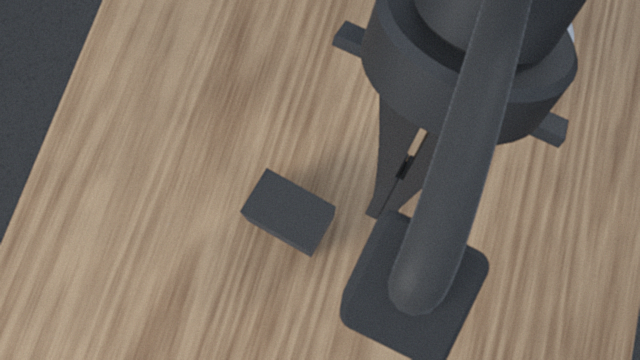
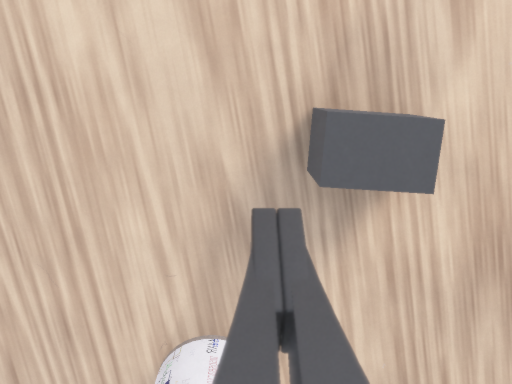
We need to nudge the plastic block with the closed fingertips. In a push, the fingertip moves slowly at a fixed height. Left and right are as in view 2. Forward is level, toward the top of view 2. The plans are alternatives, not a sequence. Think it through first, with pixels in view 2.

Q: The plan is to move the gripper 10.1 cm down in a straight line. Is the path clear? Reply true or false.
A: Path of the gripper's tip: (275, 229) to (263, 174)
Height above the table: 13.5 cm to 3.4 cm
Nothing is in the way.
Answer: true

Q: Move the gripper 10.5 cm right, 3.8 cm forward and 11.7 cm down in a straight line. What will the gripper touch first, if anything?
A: Path of the gripper's tip: (275, 229) to (450, 101)
Height above the table: 13.5 cm to 1.8 cm
After 11.3 cm, a finger hits the plastic block at (408, 143).
Answer: The plastic block

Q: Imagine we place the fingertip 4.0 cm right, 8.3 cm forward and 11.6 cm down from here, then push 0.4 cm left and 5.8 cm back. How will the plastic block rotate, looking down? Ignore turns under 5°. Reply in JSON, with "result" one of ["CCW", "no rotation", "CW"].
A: Center of mass: (368, 147)
Path: (338, 14) to (327, 125)
Looking along the push, its line passes 2.3 cm right of the center of mass.
Pushing on the right turns it counterclockwise.
Answer: {"result": "CCW"}

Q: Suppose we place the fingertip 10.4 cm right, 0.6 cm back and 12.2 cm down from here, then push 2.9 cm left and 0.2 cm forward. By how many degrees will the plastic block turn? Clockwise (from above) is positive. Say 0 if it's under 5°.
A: Center of mass: (368, 147)
Path: (437, 177) to (389, 174)
Looking along the push, its line passes 1.6 cm left of the center of mass.
Pushing on the left turns it clockwise.
Answer: 18

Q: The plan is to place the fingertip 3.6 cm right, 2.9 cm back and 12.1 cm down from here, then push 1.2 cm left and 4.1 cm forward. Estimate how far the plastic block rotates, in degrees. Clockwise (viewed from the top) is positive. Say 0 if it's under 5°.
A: Center of mass: (368, 147)
Path: (323, 216) to (304, 147)
Looking along the push, its line passes 3.3 cm left of the center of mass.
Pushing on the left turns it clockwise.
Answer: 32
